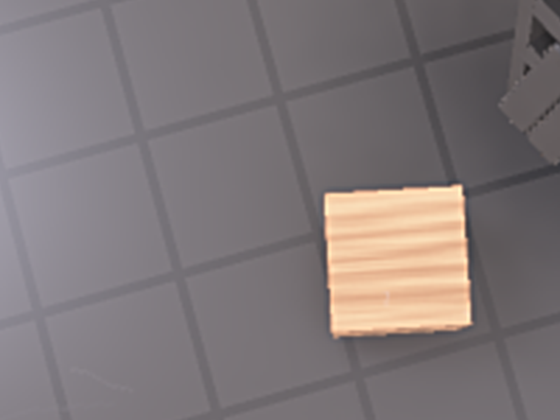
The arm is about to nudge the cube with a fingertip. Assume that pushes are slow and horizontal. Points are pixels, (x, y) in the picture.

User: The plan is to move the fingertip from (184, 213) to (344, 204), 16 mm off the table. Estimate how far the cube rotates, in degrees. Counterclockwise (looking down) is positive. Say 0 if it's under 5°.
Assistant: -43
